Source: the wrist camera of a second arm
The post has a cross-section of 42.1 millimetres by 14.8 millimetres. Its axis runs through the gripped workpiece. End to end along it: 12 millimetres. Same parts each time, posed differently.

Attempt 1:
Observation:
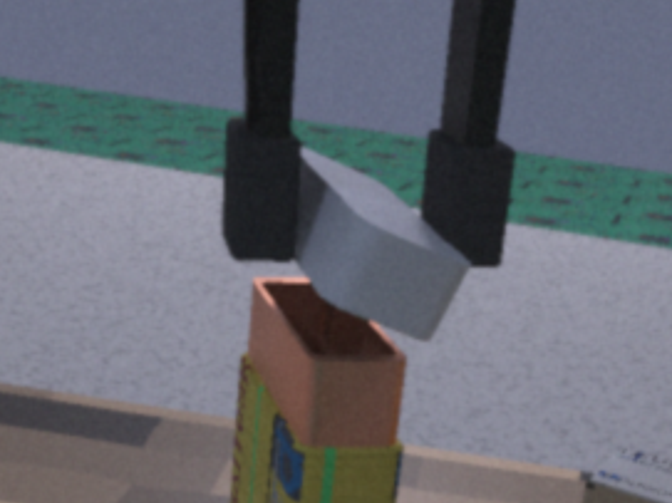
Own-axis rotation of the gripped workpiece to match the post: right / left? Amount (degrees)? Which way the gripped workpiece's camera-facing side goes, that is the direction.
1 degree left

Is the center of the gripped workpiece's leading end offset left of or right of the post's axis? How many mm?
1.5 mm right

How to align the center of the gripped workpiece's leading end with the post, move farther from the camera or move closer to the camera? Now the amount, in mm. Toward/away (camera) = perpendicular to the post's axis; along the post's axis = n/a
2.3 mm farther

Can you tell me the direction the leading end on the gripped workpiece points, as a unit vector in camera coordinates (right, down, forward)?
[-0.43, 0.84, 0.34]

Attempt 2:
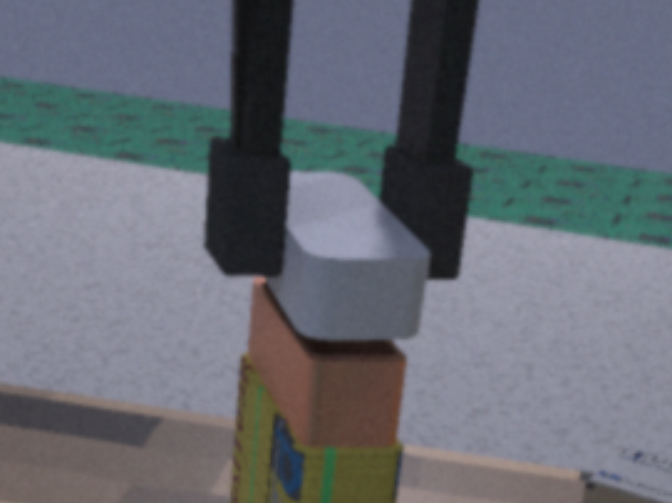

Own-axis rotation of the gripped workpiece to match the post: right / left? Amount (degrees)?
0 degrees

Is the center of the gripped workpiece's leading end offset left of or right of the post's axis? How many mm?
0.4 mm left

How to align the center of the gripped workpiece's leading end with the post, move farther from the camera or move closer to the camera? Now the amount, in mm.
3.2 mm closer

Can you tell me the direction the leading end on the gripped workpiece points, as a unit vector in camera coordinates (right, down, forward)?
[-0.09, 0.88, 0.46]

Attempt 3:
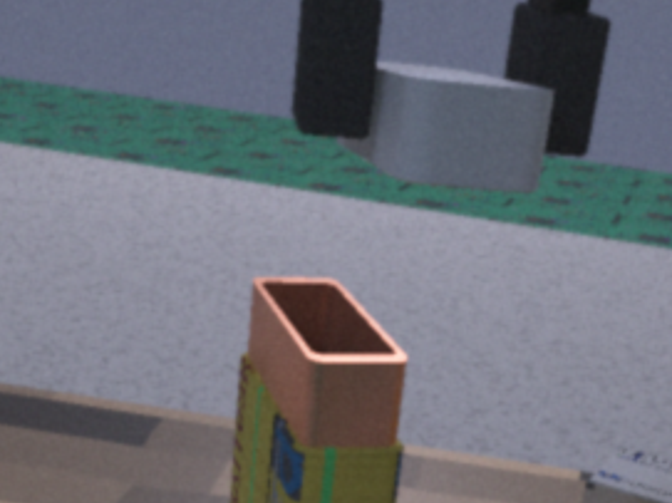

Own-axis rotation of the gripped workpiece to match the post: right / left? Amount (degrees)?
5 degrees right

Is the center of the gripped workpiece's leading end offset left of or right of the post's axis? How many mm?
12.5 mm right

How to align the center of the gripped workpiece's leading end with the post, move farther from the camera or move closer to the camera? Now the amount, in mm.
13.9 mm farther

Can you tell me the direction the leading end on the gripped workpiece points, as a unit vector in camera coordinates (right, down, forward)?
[-0.10, 0.93, 0.35]

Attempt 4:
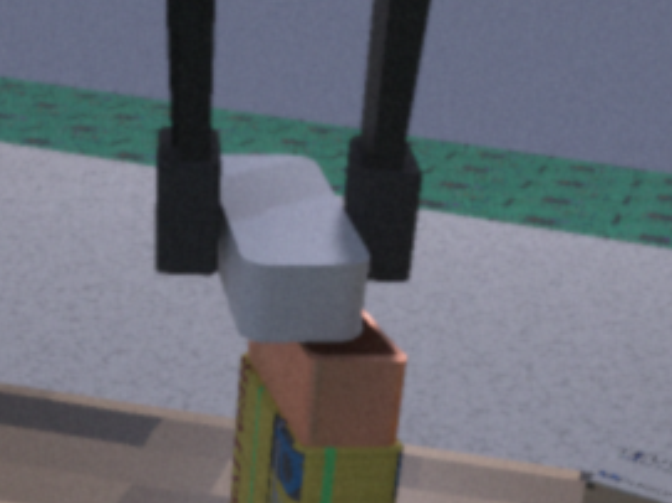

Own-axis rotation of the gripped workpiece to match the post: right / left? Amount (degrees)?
2 degrees right

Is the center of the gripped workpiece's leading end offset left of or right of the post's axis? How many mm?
7.9 mm left

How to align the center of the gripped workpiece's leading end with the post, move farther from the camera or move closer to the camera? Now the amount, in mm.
4.5 mm closer

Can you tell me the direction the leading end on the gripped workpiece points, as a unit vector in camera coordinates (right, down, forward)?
[-0.07, 0.84, 0.54]

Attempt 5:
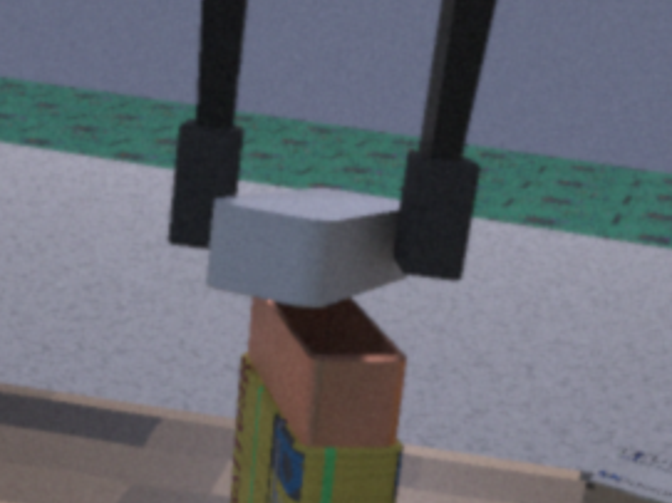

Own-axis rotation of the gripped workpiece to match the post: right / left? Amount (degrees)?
37 degrees right

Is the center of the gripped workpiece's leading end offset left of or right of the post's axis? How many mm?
2.1 mm left

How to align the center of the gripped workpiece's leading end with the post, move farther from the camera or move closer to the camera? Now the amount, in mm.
1.8 mm closer

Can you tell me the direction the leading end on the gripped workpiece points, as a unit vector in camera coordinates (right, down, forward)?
[-0.13, 0.94, 0.31]

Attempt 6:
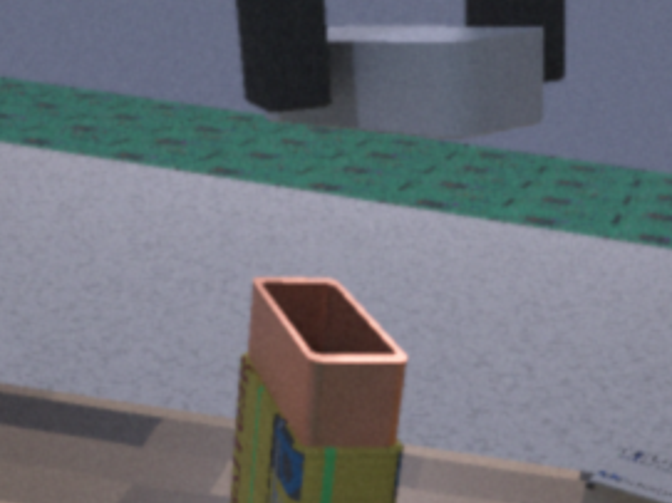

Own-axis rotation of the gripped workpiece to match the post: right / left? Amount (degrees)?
23 degrees left

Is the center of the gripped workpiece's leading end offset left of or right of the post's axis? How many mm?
7.6 mm right

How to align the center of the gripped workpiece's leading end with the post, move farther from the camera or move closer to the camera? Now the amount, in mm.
0.7 mm closer

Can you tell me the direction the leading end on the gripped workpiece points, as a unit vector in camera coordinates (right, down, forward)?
[0.08, 0.92, 0.39]

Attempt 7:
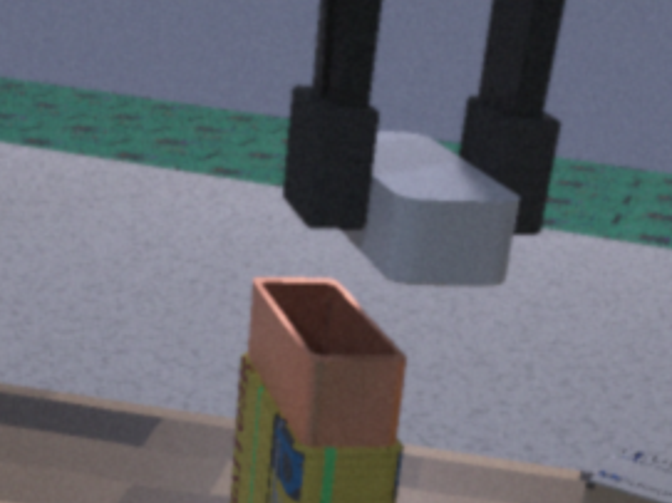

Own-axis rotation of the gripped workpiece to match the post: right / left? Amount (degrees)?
0 degrees

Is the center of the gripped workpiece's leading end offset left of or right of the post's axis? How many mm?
11.0 mm right

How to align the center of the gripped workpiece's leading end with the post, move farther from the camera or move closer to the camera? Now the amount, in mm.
4.7 mm closer

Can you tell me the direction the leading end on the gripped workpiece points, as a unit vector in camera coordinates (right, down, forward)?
[-0.09, 0.89, 0.44]

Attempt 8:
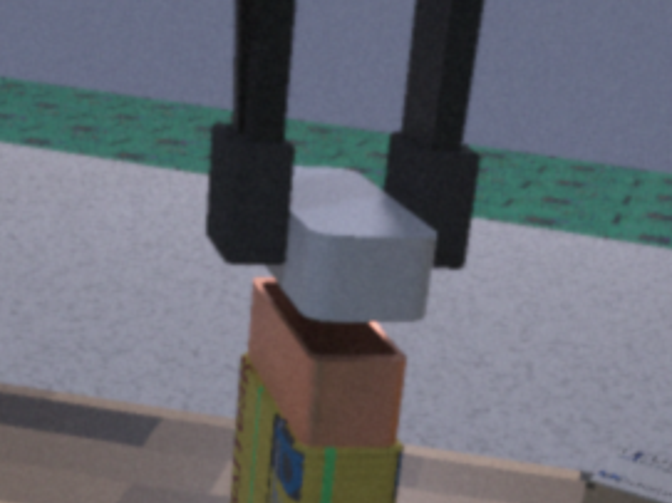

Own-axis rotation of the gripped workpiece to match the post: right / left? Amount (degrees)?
0 degrees

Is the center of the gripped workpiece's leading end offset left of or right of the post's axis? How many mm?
0.0 mm

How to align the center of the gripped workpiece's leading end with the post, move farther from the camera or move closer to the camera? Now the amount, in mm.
0.0 mm

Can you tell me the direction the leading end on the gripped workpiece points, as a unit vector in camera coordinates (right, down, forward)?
[-0.09, 0.91, 0.42]
